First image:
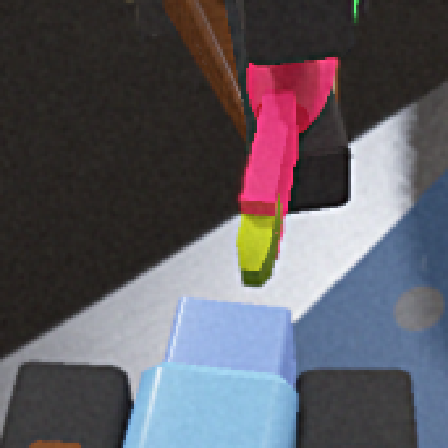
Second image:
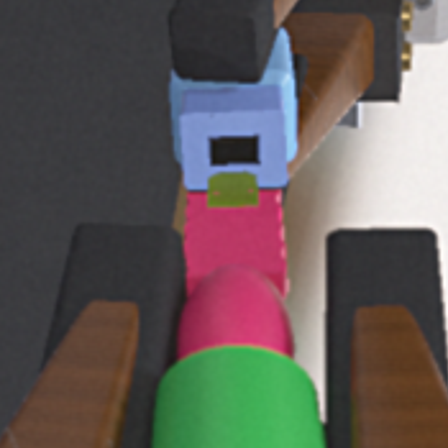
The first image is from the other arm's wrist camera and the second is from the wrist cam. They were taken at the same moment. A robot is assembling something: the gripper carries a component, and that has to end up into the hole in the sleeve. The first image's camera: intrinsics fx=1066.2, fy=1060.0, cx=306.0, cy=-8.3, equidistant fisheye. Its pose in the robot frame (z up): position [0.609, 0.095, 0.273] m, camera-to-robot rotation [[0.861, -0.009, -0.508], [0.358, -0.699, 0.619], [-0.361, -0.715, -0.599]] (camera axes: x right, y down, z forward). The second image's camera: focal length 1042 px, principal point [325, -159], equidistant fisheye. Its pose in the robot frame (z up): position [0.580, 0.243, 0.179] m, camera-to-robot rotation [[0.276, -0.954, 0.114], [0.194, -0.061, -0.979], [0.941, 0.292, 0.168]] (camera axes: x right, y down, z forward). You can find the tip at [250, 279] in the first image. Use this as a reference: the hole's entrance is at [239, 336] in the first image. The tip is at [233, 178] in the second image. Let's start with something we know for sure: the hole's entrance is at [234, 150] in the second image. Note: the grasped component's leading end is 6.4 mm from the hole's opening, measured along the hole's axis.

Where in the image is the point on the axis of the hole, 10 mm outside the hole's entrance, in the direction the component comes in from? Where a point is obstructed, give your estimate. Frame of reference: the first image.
[256, 247]
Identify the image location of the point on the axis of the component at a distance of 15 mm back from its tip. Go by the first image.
[274, 157]
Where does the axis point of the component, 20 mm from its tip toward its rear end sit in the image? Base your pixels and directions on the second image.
[235, 285]
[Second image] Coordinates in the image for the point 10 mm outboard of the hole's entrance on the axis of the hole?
[235, 195]
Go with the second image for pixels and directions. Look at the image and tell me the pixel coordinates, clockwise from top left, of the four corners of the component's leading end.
[219, 171], [246, 170], [247, 185], [220, 186]
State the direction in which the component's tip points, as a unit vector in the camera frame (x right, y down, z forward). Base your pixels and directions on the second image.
[-0.09, -0.19, 0.98]
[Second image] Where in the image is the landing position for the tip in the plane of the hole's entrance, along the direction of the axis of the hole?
[233, 150]
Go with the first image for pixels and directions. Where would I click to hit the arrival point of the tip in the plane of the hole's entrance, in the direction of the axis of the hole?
[239, 337]
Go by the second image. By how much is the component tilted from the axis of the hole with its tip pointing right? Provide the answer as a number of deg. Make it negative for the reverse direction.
0
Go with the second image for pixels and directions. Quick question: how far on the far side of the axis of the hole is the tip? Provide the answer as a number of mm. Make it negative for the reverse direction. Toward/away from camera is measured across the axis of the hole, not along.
0
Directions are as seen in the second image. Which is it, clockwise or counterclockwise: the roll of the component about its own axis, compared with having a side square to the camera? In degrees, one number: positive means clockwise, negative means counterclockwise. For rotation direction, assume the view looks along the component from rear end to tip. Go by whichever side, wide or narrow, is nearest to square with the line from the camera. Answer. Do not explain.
-2
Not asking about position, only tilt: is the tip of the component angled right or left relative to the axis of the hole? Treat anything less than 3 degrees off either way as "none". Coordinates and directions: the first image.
none
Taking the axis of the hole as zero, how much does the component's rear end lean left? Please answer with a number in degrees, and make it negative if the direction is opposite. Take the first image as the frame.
0
